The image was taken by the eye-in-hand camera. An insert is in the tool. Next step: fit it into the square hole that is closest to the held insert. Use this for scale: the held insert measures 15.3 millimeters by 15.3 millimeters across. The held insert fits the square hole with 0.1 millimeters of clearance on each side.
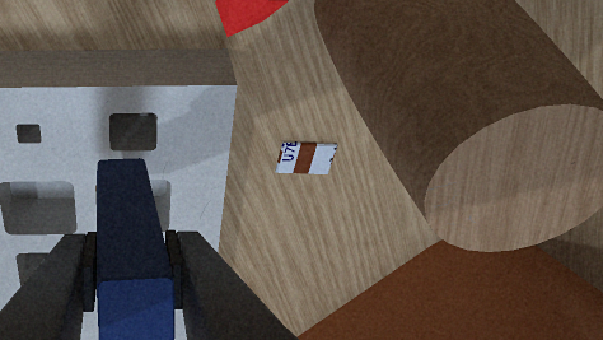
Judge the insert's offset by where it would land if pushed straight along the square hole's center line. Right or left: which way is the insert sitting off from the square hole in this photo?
left

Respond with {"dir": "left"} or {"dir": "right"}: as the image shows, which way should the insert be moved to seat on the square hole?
{"dir": "right"}

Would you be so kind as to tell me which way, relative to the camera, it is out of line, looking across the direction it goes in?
Away from the camera

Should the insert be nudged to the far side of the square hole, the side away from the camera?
No

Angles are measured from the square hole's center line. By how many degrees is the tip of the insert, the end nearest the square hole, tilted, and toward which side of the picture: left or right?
2° to the left

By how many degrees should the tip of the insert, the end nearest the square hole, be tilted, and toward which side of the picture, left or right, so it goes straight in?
2° to the right

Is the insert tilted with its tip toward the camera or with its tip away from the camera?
It's tilted 23° with its tip away from the camera.
